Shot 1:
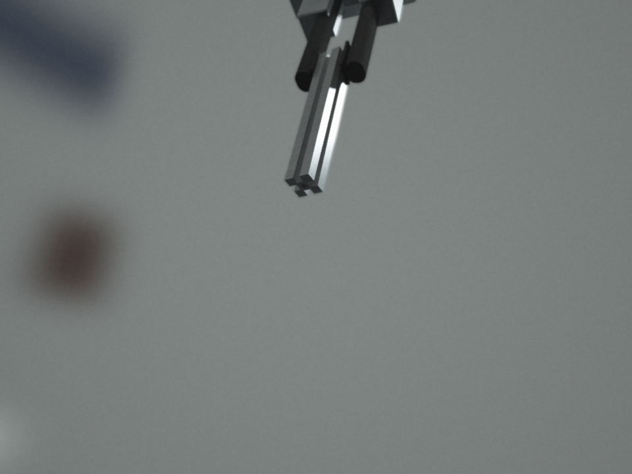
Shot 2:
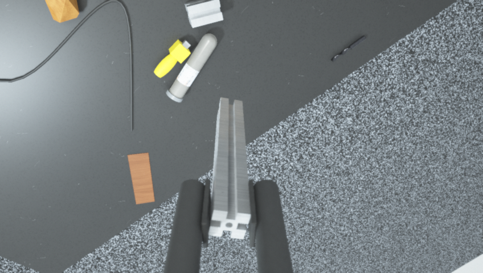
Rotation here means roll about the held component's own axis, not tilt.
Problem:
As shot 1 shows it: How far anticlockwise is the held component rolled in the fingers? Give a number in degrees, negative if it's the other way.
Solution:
10.1

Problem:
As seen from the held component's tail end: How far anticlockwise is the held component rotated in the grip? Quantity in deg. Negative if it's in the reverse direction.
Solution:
-10.1

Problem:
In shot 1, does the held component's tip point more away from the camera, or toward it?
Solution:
toward

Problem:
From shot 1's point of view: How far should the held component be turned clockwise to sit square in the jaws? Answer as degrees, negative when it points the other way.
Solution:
10.1

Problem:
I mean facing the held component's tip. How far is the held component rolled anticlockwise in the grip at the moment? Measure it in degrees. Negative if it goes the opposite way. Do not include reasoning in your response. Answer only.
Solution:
10.1
